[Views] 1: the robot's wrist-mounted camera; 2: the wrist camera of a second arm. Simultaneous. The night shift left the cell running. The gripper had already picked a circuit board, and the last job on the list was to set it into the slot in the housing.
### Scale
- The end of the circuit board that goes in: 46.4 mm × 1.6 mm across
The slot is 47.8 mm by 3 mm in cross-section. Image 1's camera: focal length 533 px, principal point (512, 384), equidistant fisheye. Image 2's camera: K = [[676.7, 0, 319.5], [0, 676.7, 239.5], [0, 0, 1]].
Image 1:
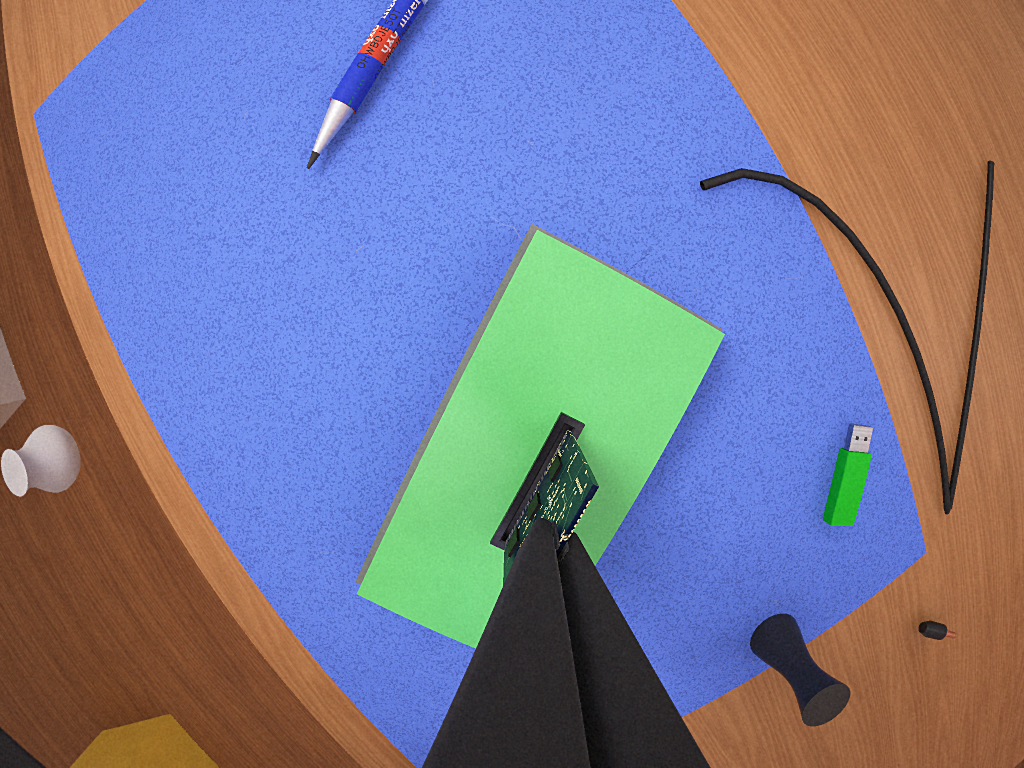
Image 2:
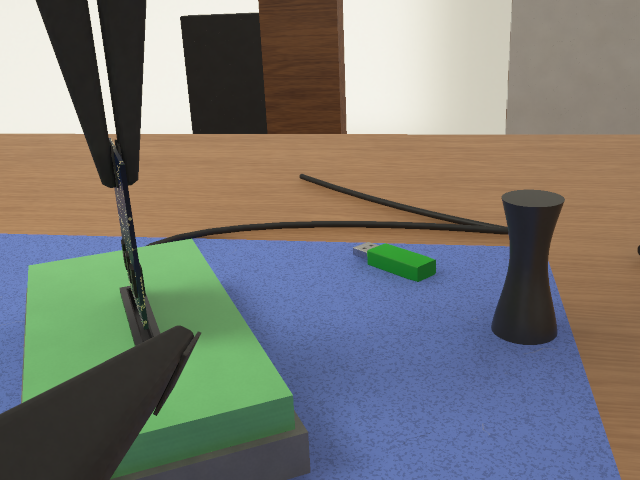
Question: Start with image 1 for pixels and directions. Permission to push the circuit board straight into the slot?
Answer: Yes. It's lined up and straight, so slide it straight in.
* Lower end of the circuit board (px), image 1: (537, 489)
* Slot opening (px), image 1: (536, 486)
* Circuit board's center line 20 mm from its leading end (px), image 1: (540, 510)
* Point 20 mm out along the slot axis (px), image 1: (539, 507)
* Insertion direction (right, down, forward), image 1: [0.00, -0.14, 0.99]
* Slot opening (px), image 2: (139, 312)
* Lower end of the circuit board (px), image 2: (138, 303)
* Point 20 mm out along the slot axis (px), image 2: (131, 262)
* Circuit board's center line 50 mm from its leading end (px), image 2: (118, 171)
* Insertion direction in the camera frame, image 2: [0.04, 0.94, 0.34]
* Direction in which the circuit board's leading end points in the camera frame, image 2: [0.04, 0.94, 0.34]
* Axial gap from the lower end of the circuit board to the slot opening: 3.4 mm
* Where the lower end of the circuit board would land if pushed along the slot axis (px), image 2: (139, 311)
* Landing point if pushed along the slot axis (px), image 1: (536, 485)
